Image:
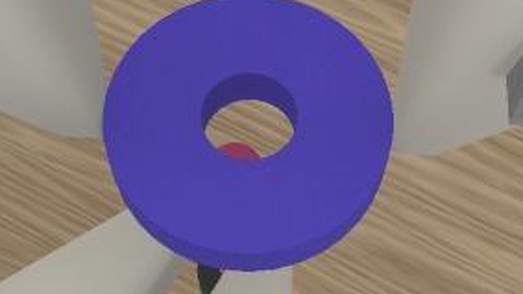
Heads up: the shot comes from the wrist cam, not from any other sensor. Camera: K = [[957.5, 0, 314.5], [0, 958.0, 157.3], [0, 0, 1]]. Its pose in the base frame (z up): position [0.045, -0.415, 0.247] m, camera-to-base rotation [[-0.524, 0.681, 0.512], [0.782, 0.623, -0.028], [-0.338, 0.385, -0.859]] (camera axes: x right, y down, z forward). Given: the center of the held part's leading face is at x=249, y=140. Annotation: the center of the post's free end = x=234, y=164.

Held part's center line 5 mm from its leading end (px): x=249, y=122
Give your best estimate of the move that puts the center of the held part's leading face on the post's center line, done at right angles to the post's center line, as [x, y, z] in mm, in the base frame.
[1.3, -1.2, 1.3]
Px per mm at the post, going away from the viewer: 6.9
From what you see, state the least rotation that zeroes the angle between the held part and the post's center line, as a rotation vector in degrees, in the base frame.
[1, -1, 1]
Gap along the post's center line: 5 mm
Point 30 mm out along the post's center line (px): x=224, y=32
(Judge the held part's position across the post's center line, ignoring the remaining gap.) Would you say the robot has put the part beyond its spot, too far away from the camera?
Yes
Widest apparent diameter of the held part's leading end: 275 px
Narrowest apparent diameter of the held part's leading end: 247 px
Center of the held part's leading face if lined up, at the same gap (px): x=232, y=145
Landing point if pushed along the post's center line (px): x=250, y=158
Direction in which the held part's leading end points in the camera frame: [-0.06, 0.42, 0.91]
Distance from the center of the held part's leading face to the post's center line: 2 mm
